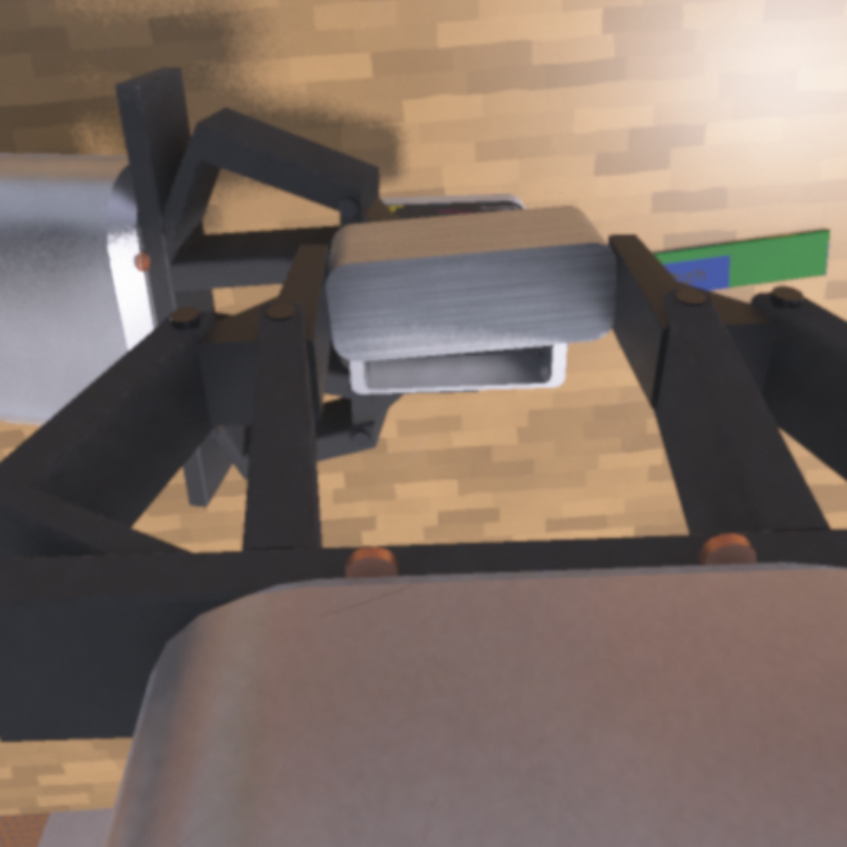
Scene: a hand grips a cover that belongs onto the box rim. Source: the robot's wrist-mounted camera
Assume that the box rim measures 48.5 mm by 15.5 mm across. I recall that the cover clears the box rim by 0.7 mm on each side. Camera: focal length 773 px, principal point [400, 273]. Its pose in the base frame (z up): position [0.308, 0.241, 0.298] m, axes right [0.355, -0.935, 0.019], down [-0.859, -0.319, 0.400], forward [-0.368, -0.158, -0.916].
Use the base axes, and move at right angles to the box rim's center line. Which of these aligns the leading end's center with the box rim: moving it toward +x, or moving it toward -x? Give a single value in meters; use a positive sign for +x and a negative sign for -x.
-0.0231

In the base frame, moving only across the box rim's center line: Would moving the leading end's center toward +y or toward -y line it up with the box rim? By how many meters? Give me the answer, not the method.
0.0089 m -y

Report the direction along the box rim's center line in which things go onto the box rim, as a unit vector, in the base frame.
[0.00, 0.00, -1.00]

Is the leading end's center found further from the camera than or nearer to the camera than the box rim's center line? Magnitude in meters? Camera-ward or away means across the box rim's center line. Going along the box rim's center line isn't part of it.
0.0243 m nearer

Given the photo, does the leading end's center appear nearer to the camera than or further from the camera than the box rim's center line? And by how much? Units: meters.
0.0243 m nearer

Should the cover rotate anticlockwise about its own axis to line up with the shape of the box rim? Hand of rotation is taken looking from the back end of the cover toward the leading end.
No

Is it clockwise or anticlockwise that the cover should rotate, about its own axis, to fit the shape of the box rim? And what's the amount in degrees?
3 deg clockwise

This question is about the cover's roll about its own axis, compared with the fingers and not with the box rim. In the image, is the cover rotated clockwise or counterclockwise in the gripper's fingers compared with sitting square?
counterclockwise

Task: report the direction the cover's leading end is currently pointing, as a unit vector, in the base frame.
[0.00, 0.01, -1.00]
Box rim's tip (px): [458, 360]
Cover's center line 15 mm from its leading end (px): [468, 289]
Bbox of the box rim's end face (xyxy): [348, 326, 567, 394]
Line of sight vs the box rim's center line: 30 deg
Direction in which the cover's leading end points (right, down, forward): [-0.03, -0.40, 0.92]
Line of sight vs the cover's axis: 23 deg

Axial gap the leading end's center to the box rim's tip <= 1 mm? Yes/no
Yes
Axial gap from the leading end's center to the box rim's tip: 0.0004 m
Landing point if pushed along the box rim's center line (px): [461, 259]
